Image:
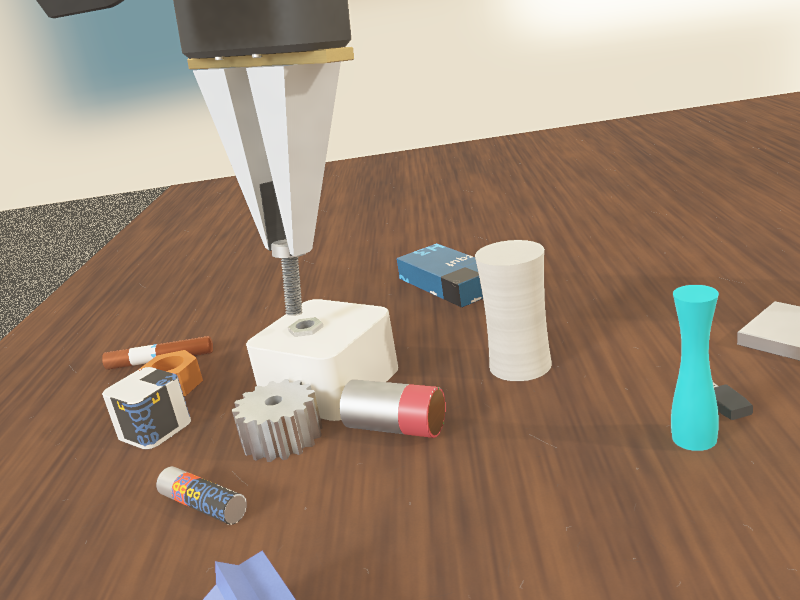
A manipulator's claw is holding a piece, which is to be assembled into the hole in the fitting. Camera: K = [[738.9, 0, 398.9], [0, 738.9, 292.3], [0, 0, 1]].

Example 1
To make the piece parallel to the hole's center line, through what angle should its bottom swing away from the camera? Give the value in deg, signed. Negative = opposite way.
7

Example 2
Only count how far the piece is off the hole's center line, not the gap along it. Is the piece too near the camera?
Yes

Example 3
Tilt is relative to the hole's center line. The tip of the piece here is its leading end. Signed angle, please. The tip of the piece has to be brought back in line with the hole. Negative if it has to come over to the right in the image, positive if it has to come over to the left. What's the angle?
-8°

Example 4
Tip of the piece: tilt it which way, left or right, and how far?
8° to the right

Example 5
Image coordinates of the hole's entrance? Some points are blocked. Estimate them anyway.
[305, 324]

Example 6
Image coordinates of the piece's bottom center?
[294, 313]

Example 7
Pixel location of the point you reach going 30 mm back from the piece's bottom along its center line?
[290, 262]

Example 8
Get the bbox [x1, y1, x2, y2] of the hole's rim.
[295, 320, 314, 329]

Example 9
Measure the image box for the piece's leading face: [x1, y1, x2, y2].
[285, 311, 302, 316]

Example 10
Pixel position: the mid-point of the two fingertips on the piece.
[288, 250]

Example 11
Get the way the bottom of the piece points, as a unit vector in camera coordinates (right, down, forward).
[0.05, 0.97, 0.25]

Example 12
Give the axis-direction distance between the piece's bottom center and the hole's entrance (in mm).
9.5 mm

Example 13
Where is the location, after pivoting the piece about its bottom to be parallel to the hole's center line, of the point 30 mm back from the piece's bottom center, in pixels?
[283, 265]

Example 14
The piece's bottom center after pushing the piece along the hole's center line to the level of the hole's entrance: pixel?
[297, 328]

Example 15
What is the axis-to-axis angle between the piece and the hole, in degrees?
10°
